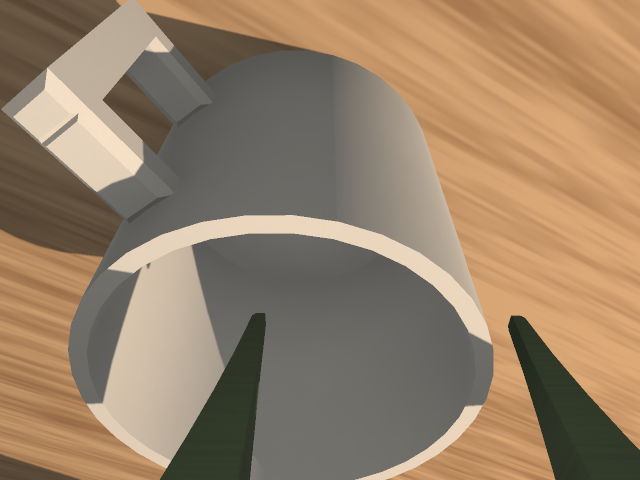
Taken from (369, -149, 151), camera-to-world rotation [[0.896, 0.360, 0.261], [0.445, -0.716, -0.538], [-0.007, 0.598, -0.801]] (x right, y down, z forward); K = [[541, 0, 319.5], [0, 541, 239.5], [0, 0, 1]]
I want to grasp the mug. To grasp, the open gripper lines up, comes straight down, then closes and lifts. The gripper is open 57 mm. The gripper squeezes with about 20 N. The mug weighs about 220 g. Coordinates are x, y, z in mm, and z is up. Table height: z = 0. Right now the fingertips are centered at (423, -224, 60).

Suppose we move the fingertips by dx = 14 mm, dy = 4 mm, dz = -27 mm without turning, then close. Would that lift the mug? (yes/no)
yes

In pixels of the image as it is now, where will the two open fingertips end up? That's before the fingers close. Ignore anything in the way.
(327, 255) and (533, 257)

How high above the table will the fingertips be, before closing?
33 mm

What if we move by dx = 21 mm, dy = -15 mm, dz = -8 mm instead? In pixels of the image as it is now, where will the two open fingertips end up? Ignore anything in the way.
(318, 359) and (529, 361)

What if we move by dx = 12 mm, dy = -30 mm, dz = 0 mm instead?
(263, 404) and (474, 406)
